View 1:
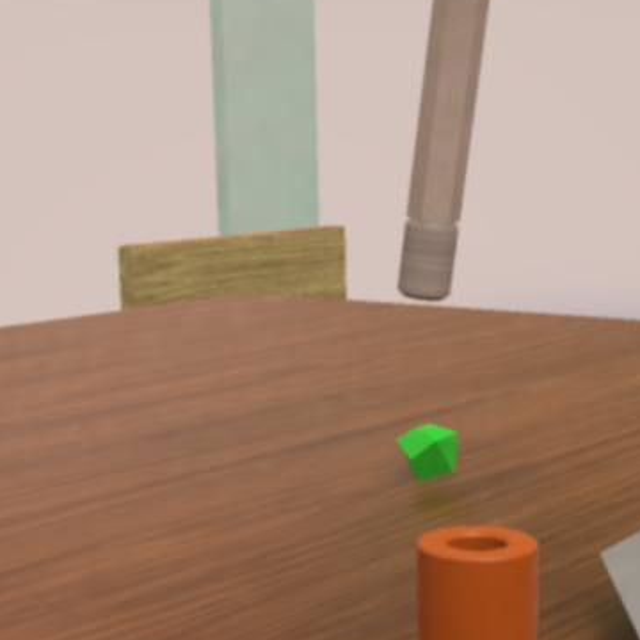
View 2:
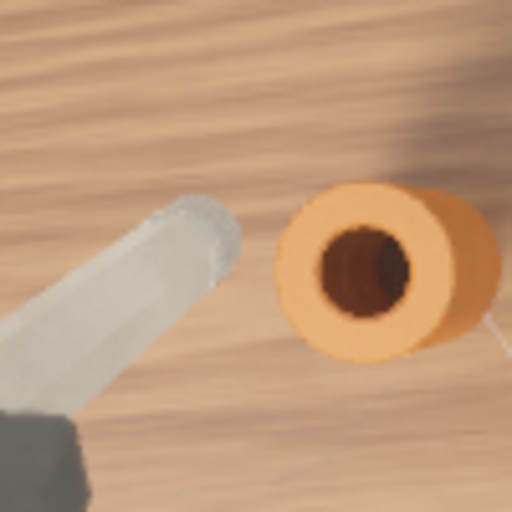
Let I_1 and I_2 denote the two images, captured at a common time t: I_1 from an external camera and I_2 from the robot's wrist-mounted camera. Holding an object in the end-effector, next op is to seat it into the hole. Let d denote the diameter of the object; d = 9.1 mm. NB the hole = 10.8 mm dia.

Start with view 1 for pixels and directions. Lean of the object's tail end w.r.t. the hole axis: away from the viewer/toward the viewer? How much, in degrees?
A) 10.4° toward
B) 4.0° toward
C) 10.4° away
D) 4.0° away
B
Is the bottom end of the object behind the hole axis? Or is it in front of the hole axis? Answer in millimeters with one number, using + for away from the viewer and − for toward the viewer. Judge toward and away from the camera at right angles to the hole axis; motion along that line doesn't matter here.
-4.5
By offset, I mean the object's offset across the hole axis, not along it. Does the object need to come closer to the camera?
No.
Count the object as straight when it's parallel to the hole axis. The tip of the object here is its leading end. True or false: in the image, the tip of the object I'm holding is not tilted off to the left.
False
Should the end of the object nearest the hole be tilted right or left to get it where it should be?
right
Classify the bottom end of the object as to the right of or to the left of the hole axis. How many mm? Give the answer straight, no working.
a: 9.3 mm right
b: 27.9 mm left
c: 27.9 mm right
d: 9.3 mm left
d
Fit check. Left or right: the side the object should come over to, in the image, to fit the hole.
Right
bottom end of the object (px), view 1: (422, 296)
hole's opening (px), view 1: (477, 541)
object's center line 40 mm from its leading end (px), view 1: (454, 54)
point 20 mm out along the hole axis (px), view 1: (477, 432)
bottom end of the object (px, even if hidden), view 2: (198, 239)
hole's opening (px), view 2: (363, 271)
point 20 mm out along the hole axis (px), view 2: (334, 274)
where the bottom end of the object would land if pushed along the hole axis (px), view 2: (283, 239)
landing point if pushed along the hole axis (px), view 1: (424, 548)
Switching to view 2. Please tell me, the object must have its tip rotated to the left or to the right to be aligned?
To the right.
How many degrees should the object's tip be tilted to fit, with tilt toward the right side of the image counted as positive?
2.3°
